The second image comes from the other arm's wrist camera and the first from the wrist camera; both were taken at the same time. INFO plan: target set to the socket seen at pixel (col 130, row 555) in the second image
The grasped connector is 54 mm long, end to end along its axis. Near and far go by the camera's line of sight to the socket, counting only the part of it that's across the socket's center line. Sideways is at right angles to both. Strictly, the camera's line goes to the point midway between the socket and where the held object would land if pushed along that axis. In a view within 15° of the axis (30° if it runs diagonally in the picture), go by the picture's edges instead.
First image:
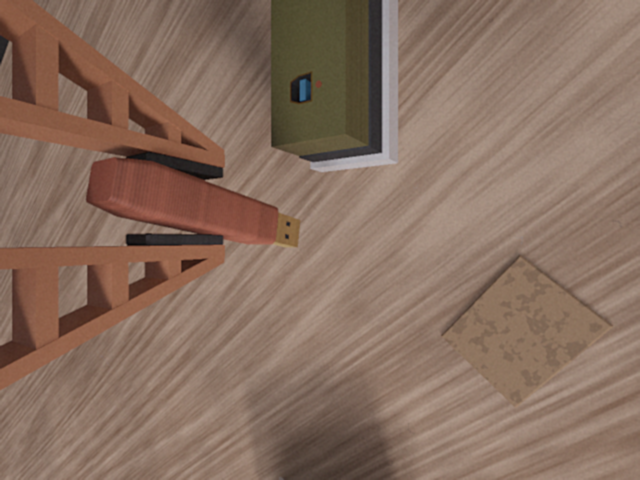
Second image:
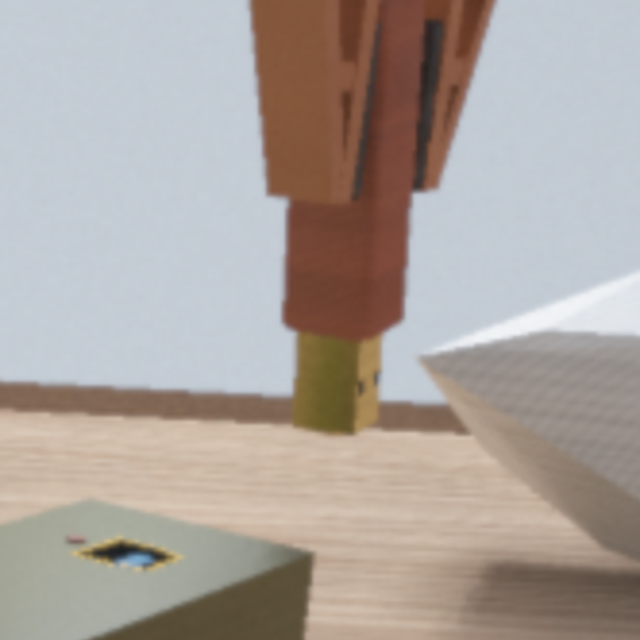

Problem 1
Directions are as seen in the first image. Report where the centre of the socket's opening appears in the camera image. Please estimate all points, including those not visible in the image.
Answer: (301,89)
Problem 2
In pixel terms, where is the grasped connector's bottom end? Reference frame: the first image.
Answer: (289,233)
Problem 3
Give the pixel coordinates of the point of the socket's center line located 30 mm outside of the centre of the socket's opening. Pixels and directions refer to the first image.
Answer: (228,46)
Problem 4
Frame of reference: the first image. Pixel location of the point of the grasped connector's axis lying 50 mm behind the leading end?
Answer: (121,186)
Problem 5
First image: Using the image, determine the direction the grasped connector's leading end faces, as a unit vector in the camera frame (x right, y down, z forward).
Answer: [0.54, 0.16, 0.83]
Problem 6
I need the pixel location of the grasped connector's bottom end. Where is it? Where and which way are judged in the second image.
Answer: (337,424)
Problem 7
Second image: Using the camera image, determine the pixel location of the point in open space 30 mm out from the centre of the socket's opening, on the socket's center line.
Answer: (158,261)
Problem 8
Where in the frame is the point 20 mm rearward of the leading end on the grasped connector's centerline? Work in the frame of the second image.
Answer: (346,257)
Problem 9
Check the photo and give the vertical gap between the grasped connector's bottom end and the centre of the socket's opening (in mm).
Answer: 7.1 mm
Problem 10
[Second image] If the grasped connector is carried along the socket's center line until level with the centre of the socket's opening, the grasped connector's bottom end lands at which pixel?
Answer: (329,483)
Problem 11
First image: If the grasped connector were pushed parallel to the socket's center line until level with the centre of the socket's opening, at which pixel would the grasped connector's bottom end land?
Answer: (303,234)
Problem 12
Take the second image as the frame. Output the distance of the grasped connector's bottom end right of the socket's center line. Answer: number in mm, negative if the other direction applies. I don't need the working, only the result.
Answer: 20.2
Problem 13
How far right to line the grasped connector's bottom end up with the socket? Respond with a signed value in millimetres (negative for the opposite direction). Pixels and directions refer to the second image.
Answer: -20.2
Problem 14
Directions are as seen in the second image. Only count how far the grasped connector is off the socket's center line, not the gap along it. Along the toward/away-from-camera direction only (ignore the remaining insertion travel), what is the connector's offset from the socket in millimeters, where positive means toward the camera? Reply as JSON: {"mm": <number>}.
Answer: {"mm": -40.1}
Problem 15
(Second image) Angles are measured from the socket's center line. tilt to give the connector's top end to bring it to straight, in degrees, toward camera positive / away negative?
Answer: -8.2°
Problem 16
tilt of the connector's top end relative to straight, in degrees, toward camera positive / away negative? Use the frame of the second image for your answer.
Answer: +8.2°
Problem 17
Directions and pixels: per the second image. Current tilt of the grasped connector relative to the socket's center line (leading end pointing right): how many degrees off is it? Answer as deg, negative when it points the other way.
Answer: 3.9
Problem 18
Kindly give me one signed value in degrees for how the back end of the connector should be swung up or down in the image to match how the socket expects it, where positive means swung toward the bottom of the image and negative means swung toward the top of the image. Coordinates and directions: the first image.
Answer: +8.4°
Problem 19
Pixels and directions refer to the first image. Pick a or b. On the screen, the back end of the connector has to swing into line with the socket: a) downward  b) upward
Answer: a
